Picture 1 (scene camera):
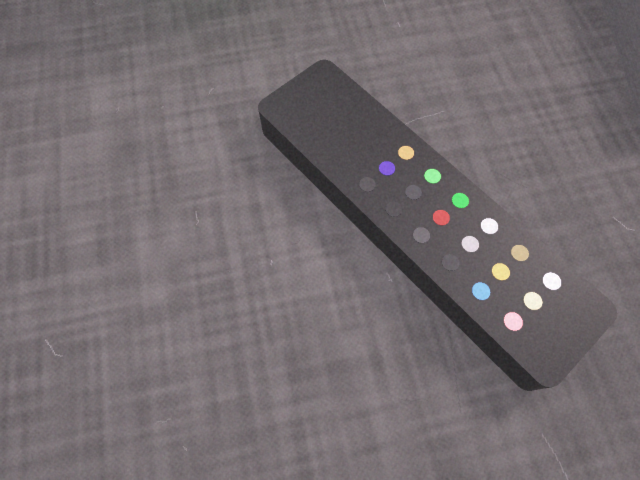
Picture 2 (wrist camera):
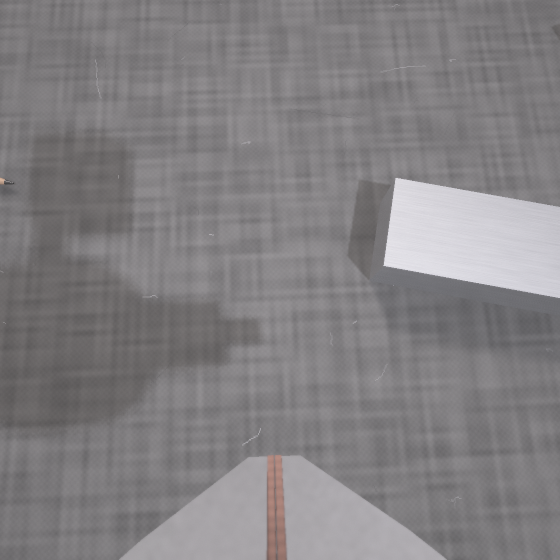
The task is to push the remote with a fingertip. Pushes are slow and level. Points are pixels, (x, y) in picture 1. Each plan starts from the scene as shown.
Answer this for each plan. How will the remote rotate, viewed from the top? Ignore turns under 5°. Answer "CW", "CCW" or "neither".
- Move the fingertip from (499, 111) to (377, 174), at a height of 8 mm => CCW
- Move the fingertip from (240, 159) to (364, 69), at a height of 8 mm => CW
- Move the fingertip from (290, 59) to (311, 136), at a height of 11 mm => CCW
